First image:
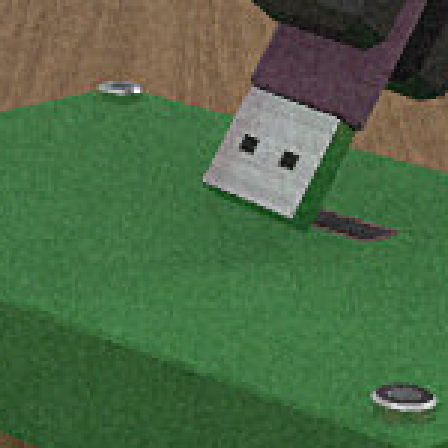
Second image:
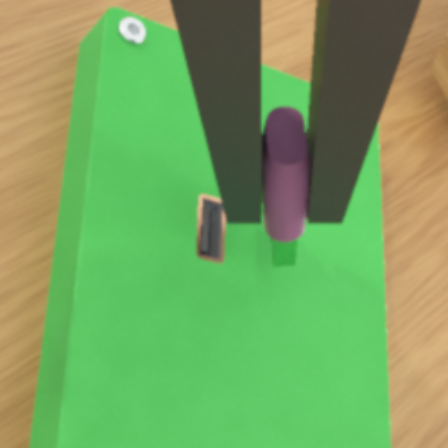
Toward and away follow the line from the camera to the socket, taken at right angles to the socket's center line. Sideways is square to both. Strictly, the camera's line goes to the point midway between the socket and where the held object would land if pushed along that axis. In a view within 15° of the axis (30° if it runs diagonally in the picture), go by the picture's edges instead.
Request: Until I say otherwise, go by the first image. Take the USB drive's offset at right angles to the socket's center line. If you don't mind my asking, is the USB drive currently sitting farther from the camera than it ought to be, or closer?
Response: closer
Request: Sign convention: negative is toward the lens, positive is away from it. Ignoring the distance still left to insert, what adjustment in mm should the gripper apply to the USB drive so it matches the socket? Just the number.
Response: 10.7
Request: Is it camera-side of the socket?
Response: Yes.
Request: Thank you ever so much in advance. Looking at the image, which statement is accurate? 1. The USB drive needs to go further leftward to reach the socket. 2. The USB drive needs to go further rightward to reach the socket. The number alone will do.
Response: 2
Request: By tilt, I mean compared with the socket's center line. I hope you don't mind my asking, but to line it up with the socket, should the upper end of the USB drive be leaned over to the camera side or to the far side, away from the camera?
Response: Camera side
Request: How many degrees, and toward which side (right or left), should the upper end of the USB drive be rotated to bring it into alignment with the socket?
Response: 23° to the left
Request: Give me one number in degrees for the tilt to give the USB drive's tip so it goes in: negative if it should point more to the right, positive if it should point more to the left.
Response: -23°
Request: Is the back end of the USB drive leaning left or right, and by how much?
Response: Right, 23°
